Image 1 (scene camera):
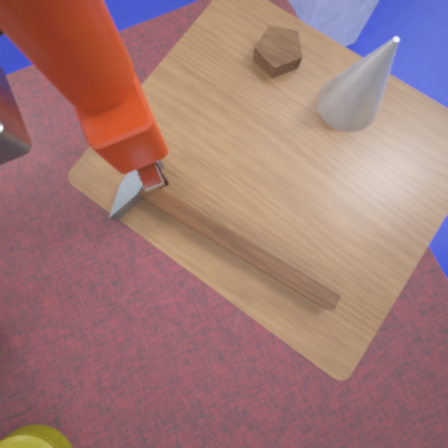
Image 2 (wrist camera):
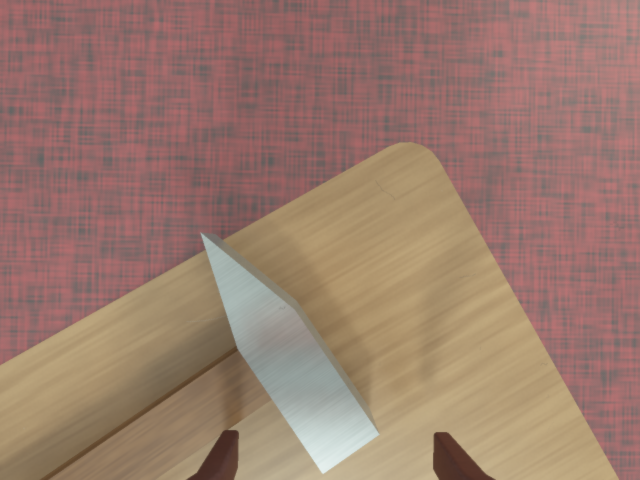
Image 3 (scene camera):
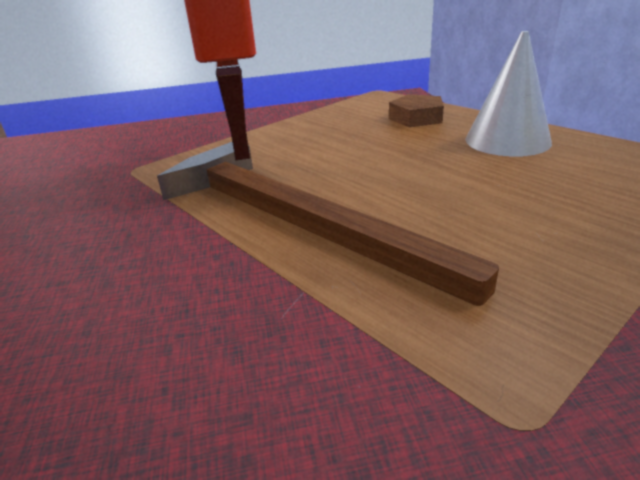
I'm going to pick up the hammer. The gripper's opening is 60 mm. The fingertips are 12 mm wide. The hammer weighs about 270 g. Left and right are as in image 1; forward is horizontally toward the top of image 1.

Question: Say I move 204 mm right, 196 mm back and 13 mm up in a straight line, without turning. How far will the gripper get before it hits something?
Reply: All the way
